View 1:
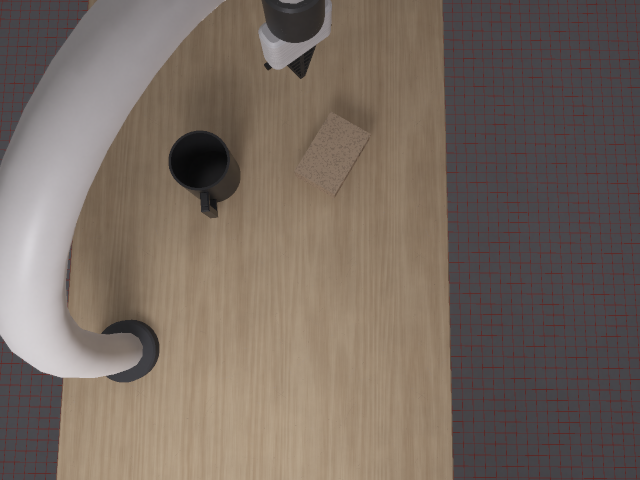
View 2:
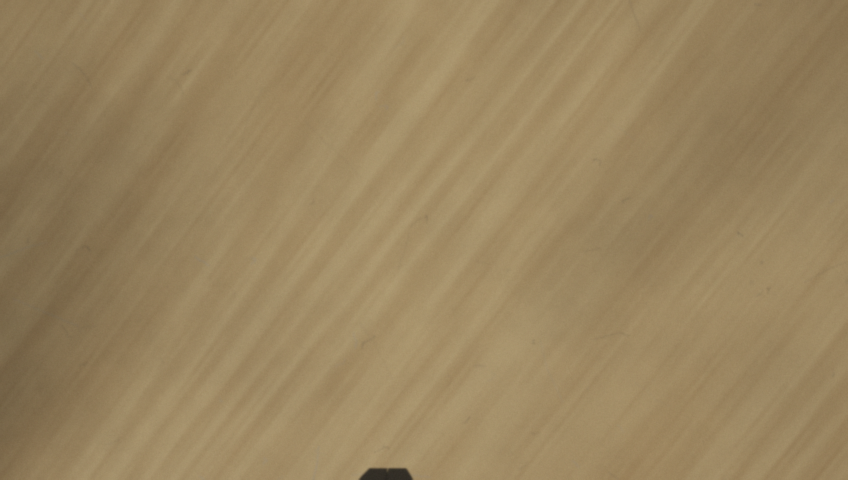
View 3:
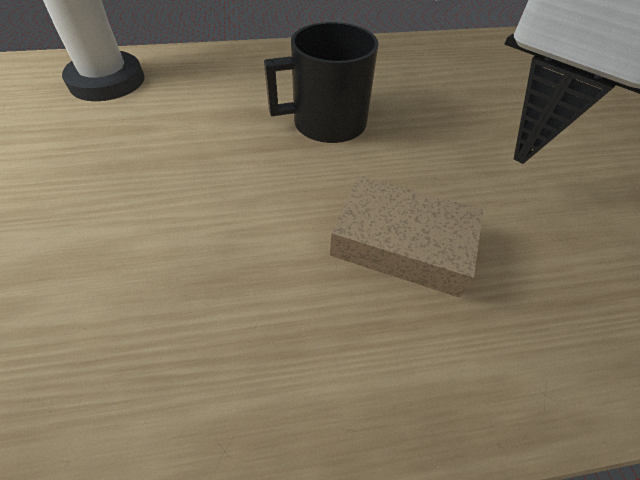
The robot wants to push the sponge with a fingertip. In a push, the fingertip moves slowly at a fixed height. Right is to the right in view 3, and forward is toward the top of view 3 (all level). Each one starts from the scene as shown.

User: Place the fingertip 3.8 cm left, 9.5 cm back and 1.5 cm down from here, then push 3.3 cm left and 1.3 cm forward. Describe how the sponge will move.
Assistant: It slides along with almost no turn.

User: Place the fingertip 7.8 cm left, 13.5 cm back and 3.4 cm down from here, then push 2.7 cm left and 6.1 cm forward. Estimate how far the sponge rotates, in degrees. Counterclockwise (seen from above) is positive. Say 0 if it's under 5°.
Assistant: 13

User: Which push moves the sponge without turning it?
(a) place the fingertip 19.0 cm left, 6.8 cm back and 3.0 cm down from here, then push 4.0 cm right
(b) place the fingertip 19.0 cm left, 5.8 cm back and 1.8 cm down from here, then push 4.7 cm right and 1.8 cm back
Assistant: (a)

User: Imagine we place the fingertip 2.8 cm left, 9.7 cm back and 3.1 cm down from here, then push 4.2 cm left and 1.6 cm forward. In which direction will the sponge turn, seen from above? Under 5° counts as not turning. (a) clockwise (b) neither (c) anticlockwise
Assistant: b

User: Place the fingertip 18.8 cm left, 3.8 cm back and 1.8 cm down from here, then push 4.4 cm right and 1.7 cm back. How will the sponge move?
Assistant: It slides along with almost no turn.

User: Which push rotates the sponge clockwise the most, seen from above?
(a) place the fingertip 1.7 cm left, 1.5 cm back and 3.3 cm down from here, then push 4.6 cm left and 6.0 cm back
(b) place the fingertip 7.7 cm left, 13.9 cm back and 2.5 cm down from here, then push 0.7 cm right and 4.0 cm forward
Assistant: (a)

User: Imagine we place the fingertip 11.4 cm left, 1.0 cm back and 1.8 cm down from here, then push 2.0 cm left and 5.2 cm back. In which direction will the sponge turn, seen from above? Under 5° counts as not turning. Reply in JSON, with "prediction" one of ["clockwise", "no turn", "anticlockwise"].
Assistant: {"prediction": "anticlockwise"}

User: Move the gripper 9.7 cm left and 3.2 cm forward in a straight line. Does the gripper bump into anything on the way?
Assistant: No.

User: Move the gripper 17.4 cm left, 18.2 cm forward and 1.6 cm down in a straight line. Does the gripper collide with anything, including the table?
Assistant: Yes.
